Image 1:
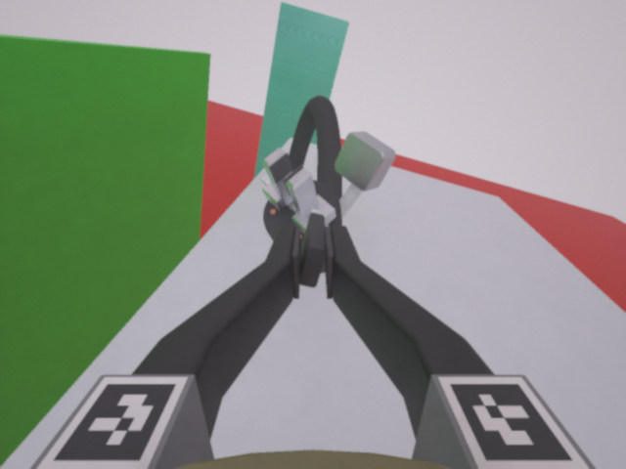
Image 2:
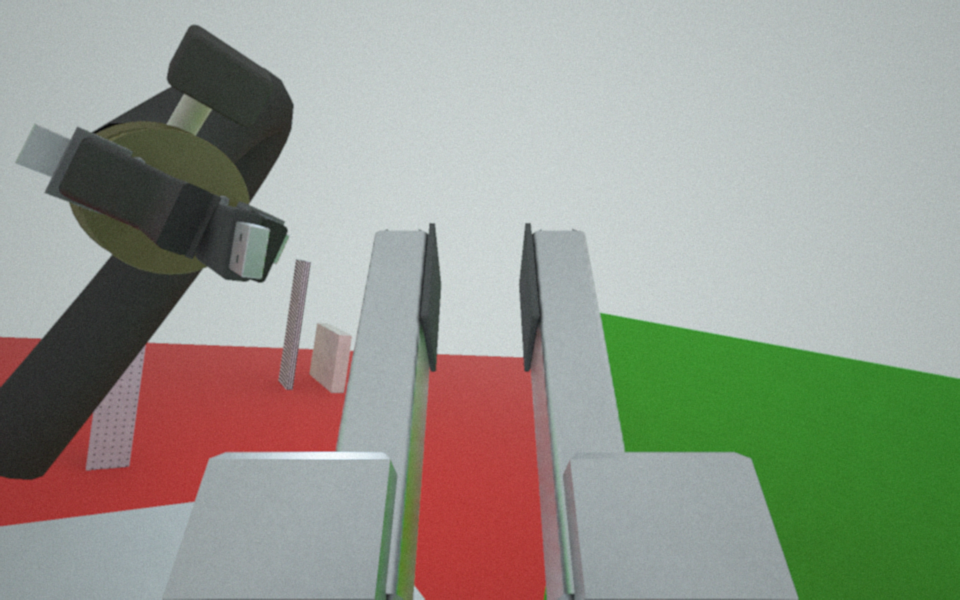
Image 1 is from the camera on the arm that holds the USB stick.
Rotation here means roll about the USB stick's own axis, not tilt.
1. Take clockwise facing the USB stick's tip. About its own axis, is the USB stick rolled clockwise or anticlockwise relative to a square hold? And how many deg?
Anticlockwise, 14 degrees
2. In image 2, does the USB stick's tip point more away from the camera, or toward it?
Toward
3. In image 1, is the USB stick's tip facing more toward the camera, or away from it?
Away
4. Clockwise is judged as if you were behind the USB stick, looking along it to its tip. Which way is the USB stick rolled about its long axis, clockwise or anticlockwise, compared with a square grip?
Clockwise
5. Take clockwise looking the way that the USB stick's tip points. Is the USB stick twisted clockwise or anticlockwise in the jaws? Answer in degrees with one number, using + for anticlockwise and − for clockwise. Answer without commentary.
-14
